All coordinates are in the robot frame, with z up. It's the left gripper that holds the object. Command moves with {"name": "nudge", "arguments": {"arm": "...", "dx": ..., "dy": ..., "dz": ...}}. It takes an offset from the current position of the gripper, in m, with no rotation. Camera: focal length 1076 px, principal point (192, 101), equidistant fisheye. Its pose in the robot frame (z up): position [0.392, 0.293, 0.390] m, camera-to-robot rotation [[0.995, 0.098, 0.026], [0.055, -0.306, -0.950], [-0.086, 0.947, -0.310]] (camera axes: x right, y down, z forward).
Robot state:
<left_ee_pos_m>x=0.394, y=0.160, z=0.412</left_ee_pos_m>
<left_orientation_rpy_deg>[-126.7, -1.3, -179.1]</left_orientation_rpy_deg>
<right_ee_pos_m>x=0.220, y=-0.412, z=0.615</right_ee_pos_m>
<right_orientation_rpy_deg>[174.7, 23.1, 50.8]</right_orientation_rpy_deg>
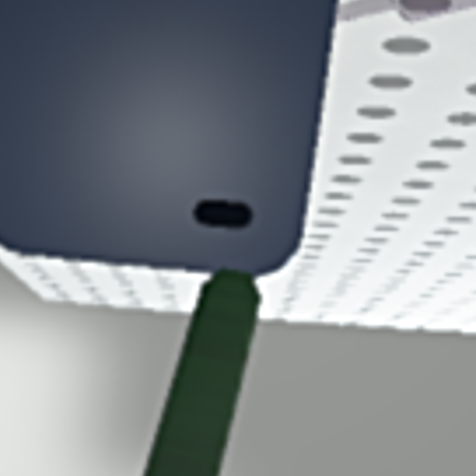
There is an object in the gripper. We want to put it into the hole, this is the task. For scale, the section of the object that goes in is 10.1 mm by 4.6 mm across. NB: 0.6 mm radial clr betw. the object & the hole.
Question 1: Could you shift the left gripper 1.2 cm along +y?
{"name": "nudge", "arguments": {"arm": "left", "dx": 0.000, "dy": 0.012, "dz": 0.000}}
